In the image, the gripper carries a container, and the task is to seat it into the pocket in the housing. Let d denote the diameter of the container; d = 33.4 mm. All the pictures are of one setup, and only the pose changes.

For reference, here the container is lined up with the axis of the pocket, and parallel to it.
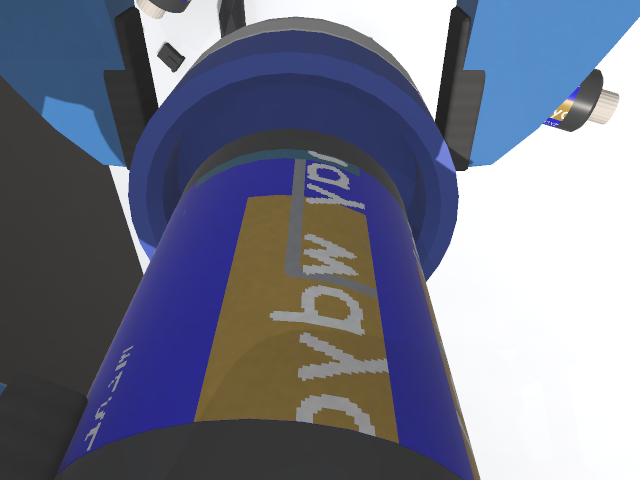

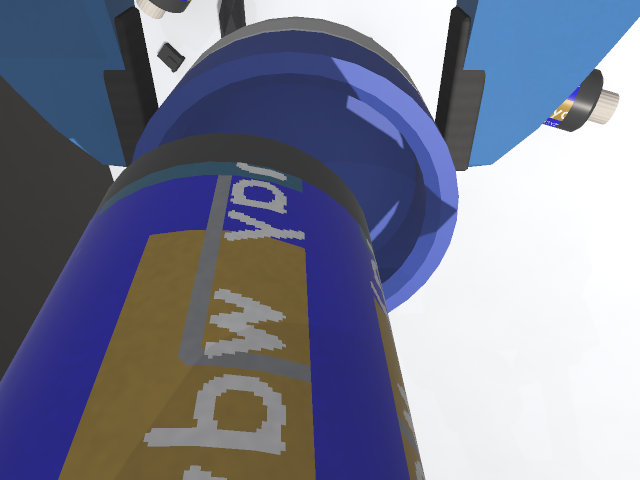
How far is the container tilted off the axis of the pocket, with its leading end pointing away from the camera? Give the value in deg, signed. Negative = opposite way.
-2.0
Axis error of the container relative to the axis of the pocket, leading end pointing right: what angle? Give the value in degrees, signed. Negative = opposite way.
-3.4
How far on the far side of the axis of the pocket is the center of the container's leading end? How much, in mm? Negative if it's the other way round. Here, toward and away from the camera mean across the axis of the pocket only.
-2.9

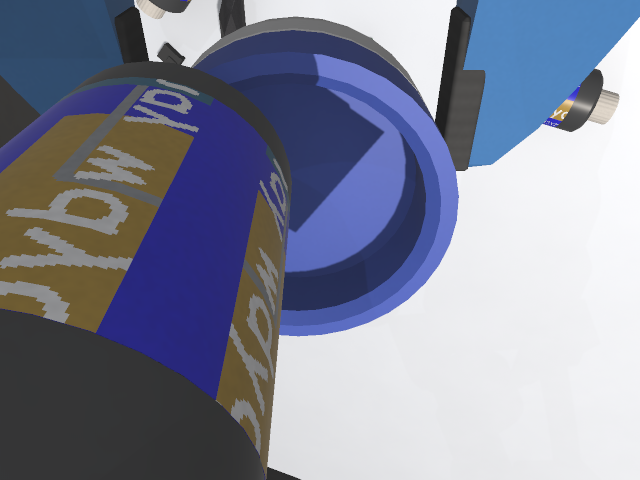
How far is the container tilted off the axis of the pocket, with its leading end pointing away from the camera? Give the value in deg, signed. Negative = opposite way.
-0.7
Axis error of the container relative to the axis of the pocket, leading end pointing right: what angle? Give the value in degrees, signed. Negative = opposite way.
-0.4
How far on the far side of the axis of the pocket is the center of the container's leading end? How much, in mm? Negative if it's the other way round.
-2.2

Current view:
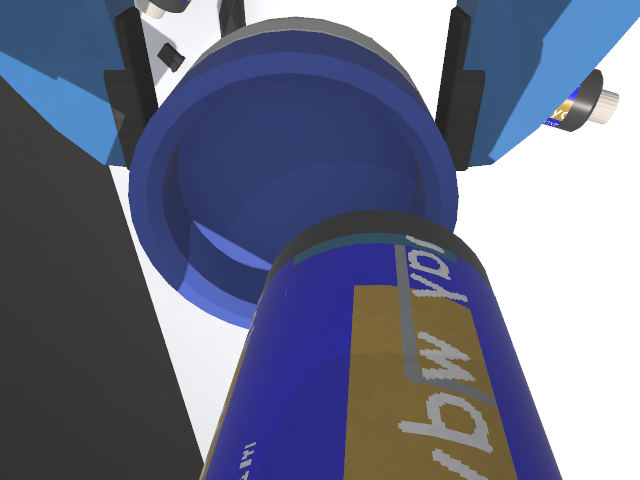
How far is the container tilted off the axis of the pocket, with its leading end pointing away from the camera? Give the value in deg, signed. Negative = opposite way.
5.2
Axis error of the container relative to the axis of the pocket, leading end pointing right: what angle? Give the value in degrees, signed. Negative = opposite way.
5.0
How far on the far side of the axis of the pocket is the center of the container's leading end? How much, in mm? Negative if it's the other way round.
9.9

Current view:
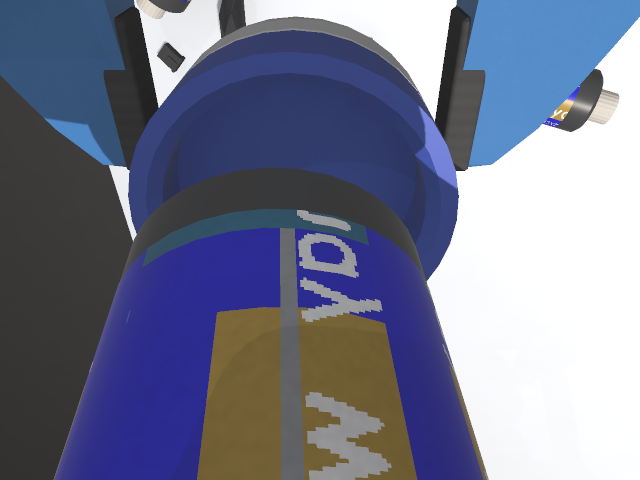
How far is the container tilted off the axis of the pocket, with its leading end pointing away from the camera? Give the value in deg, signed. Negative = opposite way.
-6.5
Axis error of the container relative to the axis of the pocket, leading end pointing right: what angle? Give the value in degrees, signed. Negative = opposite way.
-4.4
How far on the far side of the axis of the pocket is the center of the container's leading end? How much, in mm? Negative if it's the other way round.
-3.4

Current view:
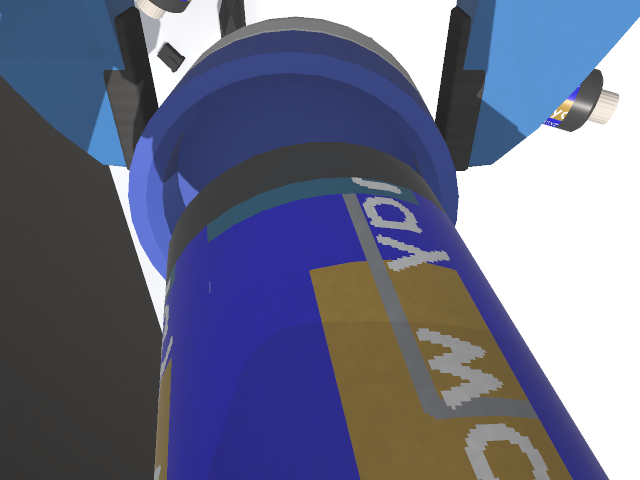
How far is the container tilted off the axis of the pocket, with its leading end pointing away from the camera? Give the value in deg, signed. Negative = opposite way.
-6.4
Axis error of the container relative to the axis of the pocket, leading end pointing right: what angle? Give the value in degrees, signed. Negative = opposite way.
-11.3
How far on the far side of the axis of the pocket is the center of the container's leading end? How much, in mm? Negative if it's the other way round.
-4.8
